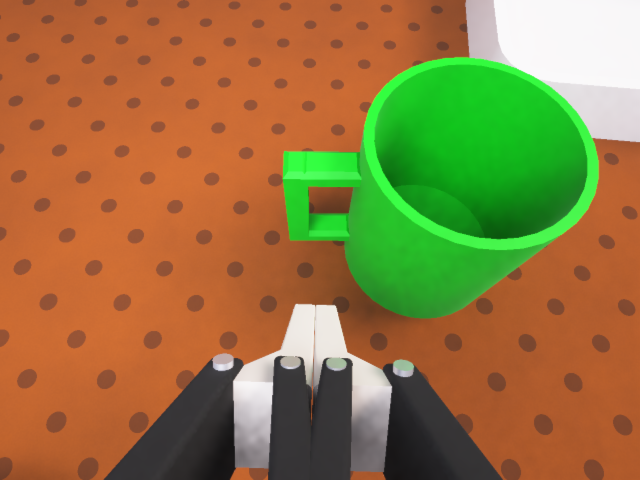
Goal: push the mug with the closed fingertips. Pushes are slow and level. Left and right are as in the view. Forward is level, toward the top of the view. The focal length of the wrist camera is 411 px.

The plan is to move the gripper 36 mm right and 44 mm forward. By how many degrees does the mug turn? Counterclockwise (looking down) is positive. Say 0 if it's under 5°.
0

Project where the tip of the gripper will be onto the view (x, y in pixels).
[412, 217]

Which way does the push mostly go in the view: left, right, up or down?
up

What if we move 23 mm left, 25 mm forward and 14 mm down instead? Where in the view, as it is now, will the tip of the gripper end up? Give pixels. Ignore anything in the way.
[252, 276]

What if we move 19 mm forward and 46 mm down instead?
[313, 313]
